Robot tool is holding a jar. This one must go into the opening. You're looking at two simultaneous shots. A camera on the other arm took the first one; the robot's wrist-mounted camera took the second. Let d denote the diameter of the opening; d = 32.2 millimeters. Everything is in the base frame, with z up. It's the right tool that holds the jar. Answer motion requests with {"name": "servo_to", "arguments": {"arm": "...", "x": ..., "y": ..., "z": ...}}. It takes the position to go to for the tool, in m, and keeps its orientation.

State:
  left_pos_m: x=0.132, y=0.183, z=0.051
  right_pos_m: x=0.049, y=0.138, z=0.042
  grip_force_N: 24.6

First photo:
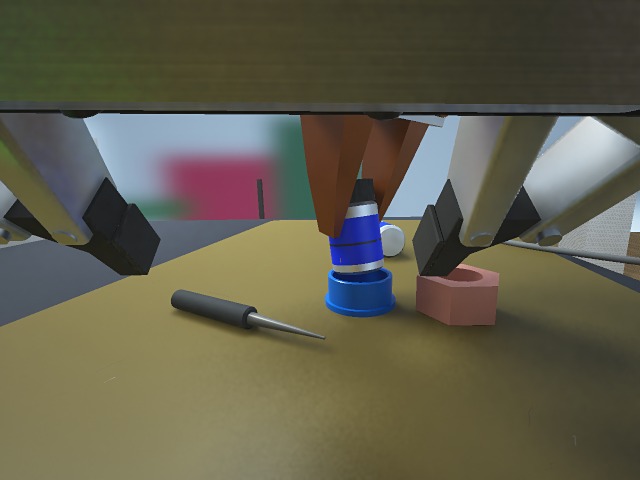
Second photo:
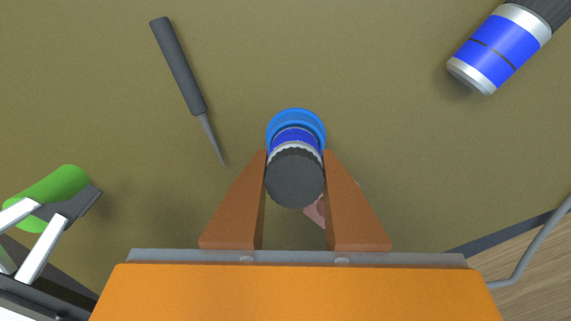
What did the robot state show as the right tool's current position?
x=0.049, y=0.138, z=0.042
